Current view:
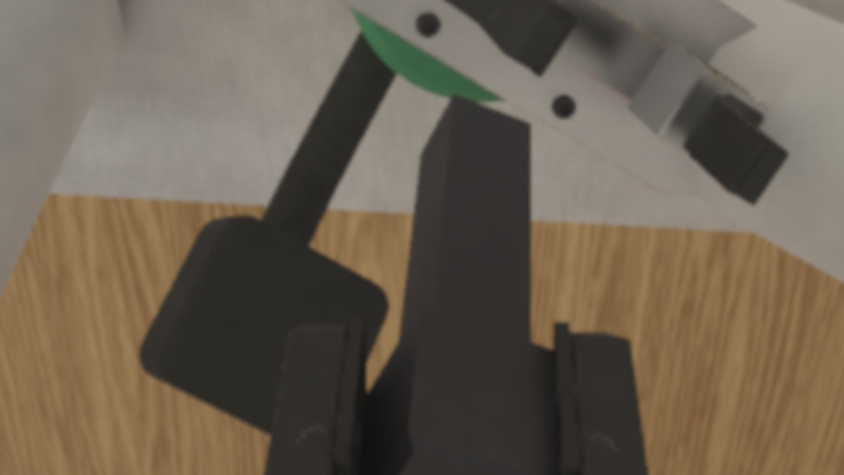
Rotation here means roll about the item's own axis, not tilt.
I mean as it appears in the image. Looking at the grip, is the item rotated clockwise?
Yes

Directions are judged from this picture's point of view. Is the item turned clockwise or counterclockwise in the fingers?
Clockwise

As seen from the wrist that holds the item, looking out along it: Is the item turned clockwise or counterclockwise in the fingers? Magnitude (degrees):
Clockwise, 23 deg

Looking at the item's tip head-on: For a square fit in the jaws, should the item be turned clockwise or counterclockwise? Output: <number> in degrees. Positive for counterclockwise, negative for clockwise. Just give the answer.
-23
